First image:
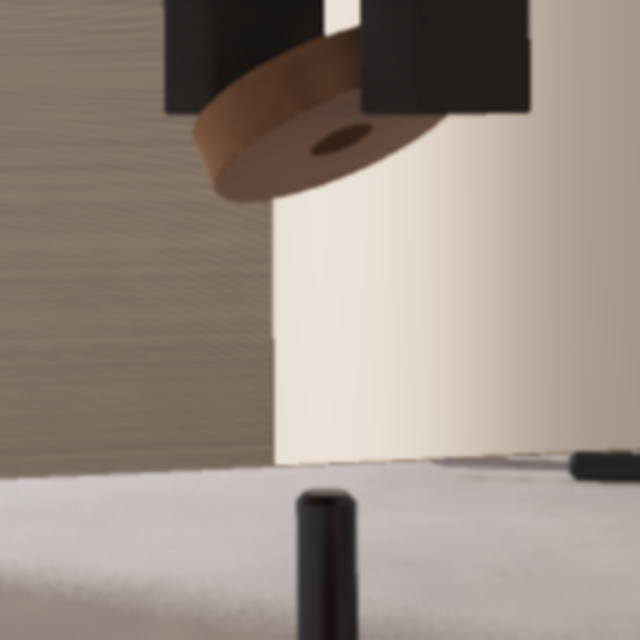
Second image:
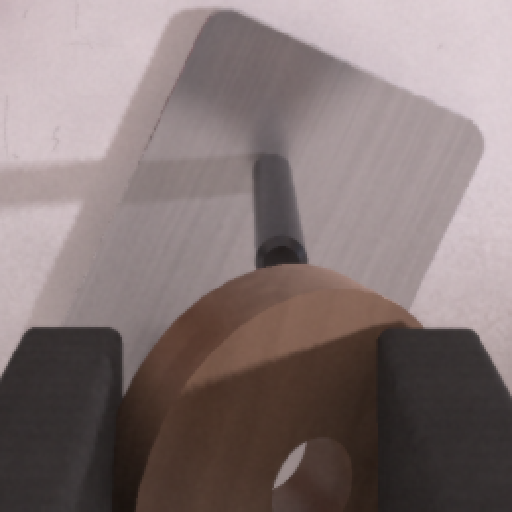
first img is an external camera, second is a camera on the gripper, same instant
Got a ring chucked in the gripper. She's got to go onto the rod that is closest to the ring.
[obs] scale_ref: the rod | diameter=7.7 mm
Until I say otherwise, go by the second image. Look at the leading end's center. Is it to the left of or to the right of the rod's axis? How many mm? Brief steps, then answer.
Leading end at (269, 445), rod at (281, 265)
Gap along the axis ≈ 44.0 mm
Pushed straight on, it lands at (261, 266)
Its miss has a component of 20.6 px to the left
Scale that way ≈ 6.94 px/mm
Offset = 20.6 / 6.94 = 3.0 mm
So: Left, 3.0 mm

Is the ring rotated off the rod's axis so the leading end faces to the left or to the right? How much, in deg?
Left, 29°
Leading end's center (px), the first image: (341, 139)
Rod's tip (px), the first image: (326, 491)
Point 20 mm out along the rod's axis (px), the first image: (324, 330)
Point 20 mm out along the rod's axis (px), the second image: (288, 328)
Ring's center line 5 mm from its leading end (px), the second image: (297, 472)
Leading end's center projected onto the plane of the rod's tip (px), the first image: (345, 494)
